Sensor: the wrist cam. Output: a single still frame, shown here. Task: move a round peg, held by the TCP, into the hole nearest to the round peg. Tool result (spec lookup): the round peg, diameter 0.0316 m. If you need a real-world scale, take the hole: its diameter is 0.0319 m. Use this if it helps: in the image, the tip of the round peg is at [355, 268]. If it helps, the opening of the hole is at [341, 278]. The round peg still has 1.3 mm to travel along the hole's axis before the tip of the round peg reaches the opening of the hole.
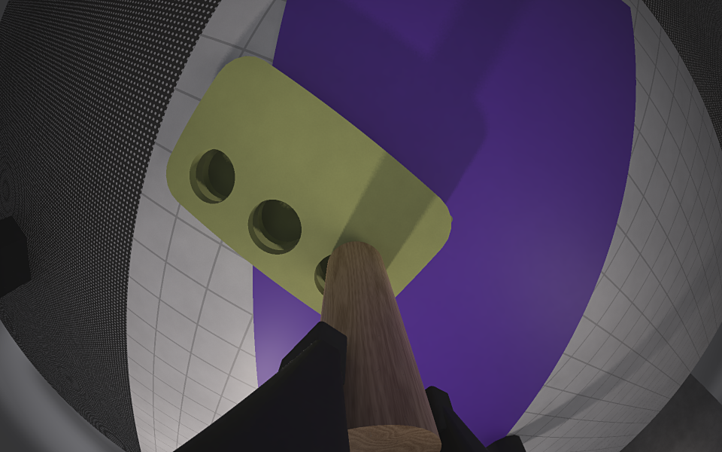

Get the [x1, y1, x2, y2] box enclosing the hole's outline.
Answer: [314, 253, 369, 302]

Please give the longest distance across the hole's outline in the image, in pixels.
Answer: 55

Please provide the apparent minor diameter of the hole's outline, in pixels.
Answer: 49

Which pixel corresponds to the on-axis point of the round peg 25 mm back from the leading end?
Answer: [357, 289]

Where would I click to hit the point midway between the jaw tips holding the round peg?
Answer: [370, 382]

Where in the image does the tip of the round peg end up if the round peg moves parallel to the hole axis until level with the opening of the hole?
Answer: [355, 267]

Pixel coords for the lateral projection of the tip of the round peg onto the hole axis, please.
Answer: [341, 279]

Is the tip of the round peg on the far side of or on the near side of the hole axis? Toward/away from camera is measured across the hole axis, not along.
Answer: Near side

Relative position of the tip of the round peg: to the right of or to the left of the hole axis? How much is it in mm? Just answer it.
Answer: 7 mm right

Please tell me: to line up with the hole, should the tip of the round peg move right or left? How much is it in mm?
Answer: 7 mm left

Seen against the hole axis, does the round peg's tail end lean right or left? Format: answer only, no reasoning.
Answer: Right
